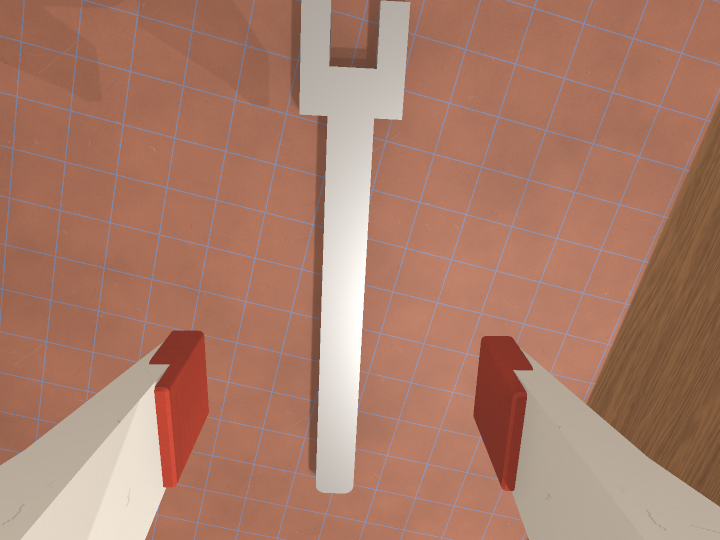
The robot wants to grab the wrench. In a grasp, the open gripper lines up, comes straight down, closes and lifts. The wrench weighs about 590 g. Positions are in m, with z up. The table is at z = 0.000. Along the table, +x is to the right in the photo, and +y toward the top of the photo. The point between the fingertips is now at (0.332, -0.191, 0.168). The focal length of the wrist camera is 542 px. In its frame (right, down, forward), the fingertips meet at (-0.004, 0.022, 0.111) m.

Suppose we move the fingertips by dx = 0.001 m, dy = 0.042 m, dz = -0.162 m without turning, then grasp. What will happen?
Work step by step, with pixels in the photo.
Open fingertips: (288, 124) and (406, 127)
Their height above the table: 0.006 m
Way in: clear.
The fingers overlap it by 0.007 m from their tips.
Width at the pads: 0.046 m
Once gripped, the pads press on it head-on.
Weight: about 590 g
Center of mass: (344, 254), 0.064 m horizontally from the middle of where it's gripped
That's more twist than the pads can resist.
Answer: It swings in the fingers, since they grip too far from its center of mass.

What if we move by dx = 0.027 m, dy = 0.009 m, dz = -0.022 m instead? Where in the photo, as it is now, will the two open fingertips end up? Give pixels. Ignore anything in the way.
(343, 292) and (572, 297)

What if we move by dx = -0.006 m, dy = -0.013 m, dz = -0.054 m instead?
(233, 327) and (413, 330)
